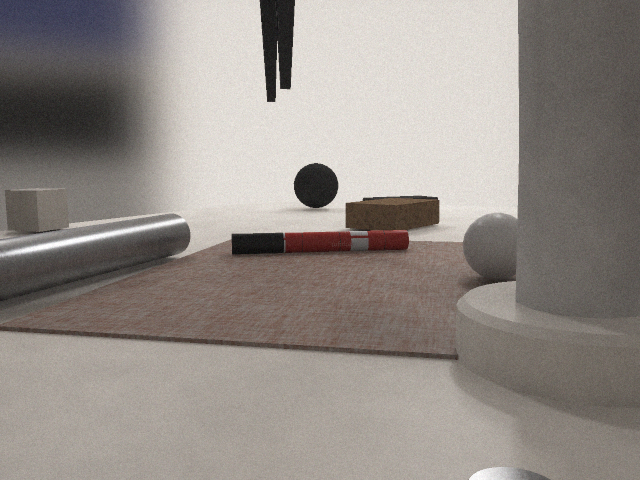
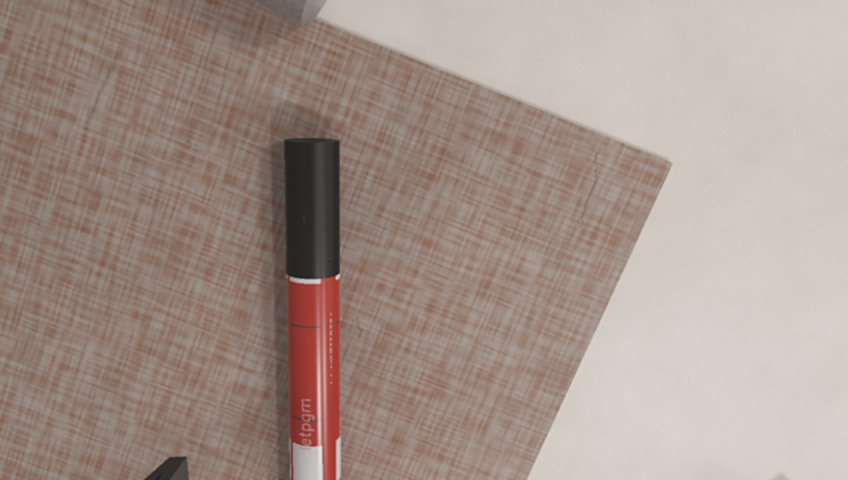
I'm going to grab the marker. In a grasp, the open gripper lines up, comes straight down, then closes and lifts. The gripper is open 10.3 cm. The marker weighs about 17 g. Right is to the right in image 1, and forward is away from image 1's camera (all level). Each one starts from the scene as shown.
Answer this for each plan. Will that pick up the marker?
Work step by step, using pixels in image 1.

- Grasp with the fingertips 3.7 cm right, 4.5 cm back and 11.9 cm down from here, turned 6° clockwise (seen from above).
Open fingertips: (317, 234) and (327, 252)
Their height above the table: 0.7 cm
Way in: clear.
The fingers overlap it by 0.9 cm from their tips.
Width at the pads: 1.5 cm
Once gripped, the pads press on it head-on.
Weight: about 17 g
Center of mass: (320, 241), 0.2 cm horizontally from the middle of where it's gripped
The pads can hold that.
Answer: Yes

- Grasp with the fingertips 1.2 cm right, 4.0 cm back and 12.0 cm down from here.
Open fingertips: (283, 235) and (300, 252)
Their height above the table: 0.6 cm
Way in: clear.
The fingers overlap it by 1.0 cm from their tips.
Width at the pads: 1.7 cm
Once gripped, the pads press on it about 5° from head-on.
Weight: about 17 g
Center of mass: (320, 241), 2.2 cm horizontally from the middle of where it's gripped
The pads can hold that.
Answer: Yes

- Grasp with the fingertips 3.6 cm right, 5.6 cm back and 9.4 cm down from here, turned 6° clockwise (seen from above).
Open fingertips: (316, 207) and (328, 219)
Their height above the table: 3.2 cm
Way in: clear.
Between the pads: nothing. They close 1.6 cm short of it.
Answer: No

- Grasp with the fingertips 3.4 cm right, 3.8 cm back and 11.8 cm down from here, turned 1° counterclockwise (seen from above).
Open fingertips: (307, 232) and (331, 249)
Their height above the table: 0.9 cm
Way in: clear.
The fingers overlap it by 0.7 cm from their tips.
Width at the pads: 1.5 cm
Once gripped, the pads press on it about 5° from head-on.
Weight: about 17 g
Center of mass: (320, 241), 0.0 cm horizontally from the middle of where it's gripped
The pads can hold that.
Answer: Yes

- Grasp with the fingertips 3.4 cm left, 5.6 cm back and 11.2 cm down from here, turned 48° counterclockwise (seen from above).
Open fingertips: (182, 232) and (285, 241)
Their height above the table: 1.4 cm
Way in: clear.
The fingers overlap it by 0.2 cm from their tips.
They meet a corner or a slope.
That's too steep for friction to hold.
Answer: No
